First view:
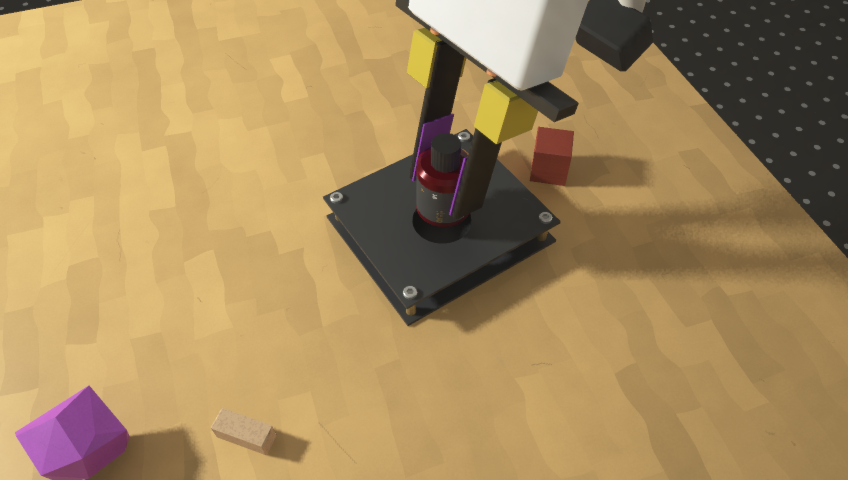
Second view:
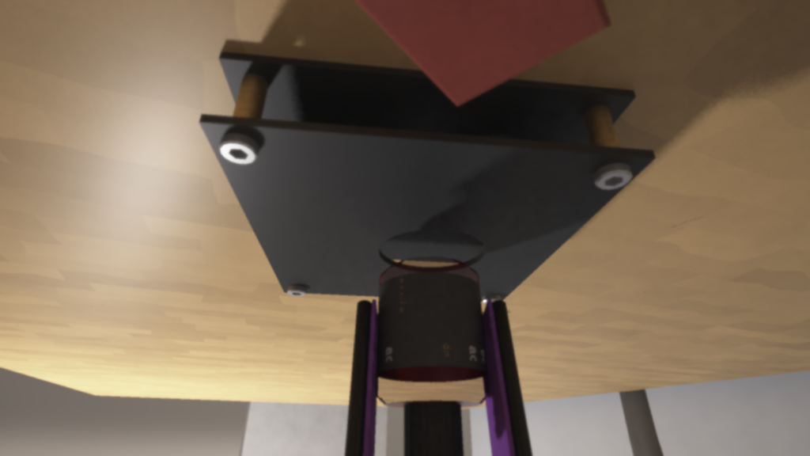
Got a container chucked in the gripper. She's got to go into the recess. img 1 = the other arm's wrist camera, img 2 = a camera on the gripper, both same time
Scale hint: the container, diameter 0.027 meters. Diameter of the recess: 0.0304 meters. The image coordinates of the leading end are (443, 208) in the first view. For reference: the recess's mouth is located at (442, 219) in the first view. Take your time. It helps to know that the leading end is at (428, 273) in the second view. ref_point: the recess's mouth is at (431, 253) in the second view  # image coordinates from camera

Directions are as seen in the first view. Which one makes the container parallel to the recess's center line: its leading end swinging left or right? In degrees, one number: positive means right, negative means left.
+1
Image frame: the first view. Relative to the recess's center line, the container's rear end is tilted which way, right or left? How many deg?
Right, 1 degree
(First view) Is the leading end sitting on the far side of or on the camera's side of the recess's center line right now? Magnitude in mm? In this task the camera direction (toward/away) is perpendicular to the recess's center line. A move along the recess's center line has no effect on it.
Far side, 2 mm
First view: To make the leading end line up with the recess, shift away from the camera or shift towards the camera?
Towards
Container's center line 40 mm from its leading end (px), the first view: (445, 151)
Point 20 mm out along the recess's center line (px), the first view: (442, 193)
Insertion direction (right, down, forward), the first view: [0.01, 0.61, 0.79]
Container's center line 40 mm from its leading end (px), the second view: (433, 436)
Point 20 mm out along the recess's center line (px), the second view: (432, 323)
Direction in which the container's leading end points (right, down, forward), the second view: [0.00, -0.89, 0.46]
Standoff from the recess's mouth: 7 mm
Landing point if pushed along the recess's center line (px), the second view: (428, 251)
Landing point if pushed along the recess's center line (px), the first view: (443, 217)
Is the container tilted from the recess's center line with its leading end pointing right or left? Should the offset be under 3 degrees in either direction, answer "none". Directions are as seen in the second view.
none
